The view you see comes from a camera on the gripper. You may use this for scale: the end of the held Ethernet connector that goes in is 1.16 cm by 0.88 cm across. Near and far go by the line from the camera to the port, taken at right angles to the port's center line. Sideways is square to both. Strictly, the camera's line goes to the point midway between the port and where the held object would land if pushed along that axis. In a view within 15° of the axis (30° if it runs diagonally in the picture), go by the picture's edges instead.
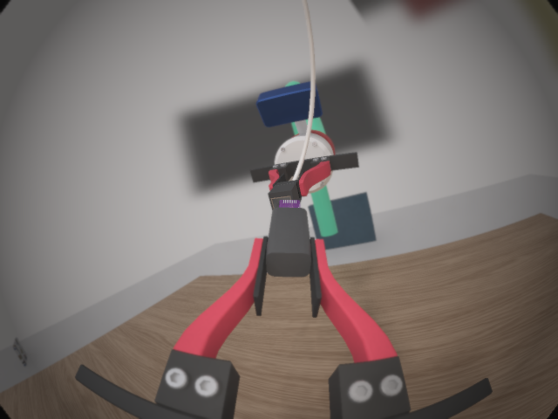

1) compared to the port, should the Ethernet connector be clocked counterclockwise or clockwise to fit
counterclockwise
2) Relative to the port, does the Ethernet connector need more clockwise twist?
No.
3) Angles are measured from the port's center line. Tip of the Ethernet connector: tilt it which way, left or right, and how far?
12° to the right
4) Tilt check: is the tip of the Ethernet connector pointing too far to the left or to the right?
left
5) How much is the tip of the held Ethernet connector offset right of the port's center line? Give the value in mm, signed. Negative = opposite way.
4.7
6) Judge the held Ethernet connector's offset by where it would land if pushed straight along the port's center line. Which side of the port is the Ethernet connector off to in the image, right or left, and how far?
Right, 4.7 mm
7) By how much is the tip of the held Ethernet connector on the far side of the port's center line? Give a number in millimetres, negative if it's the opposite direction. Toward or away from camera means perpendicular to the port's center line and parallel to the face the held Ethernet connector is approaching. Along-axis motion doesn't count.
-8.2
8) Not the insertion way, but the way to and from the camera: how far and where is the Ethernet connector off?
8.2 mm too close to the camera
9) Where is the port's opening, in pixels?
(282, 203)
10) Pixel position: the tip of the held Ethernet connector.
(289, 204)
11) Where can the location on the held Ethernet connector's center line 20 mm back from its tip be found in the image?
(289, 223)
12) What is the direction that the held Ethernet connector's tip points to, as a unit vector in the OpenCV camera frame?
[0.05, -0.50, 0.86]
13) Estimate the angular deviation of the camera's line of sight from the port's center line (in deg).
27
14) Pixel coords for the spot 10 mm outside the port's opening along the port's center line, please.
(278, 209)
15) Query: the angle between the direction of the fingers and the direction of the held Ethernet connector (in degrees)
0
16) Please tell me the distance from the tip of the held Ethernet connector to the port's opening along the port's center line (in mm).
12.9
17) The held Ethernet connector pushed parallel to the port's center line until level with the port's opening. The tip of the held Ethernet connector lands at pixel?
(293, 196)
